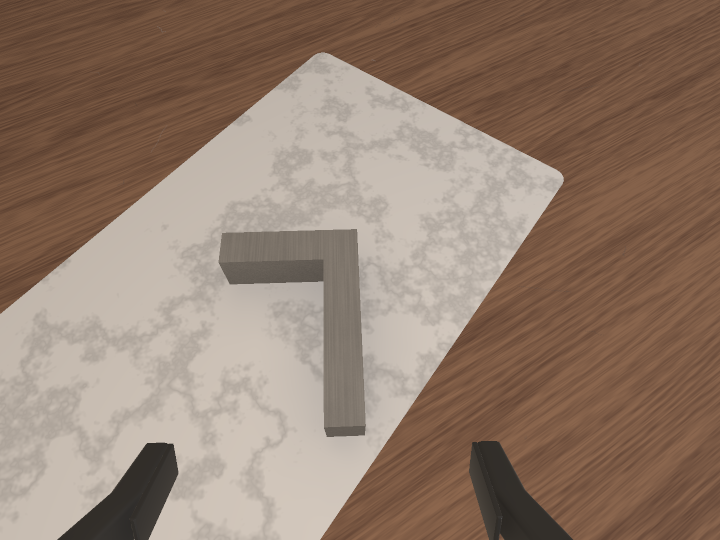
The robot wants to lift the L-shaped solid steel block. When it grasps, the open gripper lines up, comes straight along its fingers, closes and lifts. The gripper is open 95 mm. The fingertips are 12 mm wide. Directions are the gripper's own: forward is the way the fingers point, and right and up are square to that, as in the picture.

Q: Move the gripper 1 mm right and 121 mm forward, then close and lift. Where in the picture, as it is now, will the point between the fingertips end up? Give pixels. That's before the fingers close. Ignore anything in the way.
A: (338, 298)

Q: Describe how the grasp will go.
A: It's held firmly, and lifts cleanly.
